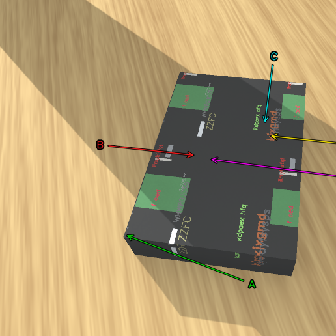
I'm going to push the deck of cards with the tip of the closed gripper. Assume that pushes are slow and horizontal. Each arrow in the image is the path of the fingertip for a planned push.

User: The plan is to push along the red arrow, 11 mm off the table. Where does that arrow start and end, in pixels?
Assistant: From (108, 145) to (192, 155)

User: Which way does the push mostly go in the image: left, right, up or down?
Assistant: right

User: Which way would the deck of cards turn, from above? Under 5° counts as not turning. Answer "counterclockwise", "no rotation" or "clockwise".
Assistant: no rotation
